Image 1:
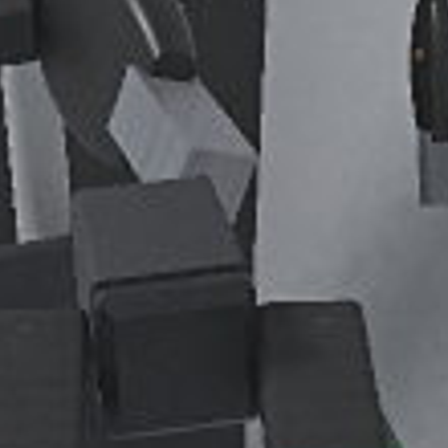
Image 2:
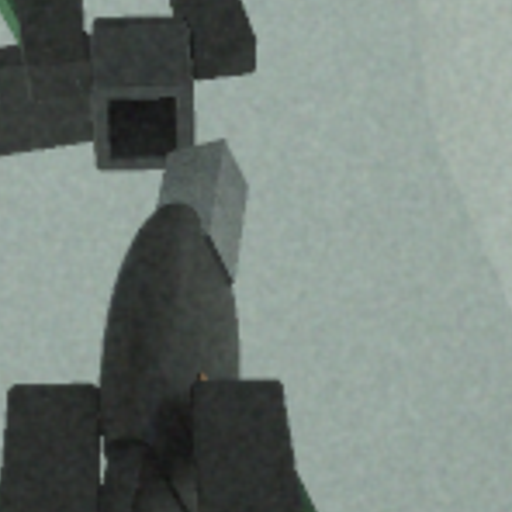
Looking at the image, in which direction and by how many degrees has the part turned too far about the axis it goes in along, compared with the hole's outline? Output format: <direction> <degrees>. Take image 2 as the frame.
counterclockwise 22
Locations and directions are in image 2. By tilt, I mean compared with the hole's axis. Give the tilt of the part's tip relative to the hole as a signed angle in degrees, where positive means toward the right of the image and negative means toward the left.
+10°
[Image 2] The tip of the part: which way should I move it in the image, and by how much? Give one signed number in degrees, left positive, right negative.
10°
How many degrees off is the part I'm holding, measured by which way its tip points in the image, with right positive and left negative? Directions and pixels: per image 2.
10°
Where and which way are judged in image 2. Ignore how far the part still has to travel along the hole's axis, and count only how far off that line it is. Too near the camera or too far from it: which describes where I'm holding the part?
Too far from it.
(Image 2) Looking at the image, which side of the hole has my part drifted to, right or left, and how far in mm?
Right, 9.1 mm
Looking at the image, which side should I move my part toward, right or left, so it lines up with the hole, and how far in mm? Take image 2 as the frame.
Left, 9.1 mm
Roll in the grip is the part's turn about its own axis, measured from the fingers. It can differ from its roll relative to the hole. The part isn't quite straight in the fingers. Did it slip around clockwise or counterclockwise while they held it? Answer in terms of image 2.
It slipped around counterclockwise, 22 degrees.
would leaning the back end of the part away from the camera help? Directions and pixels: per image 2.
no
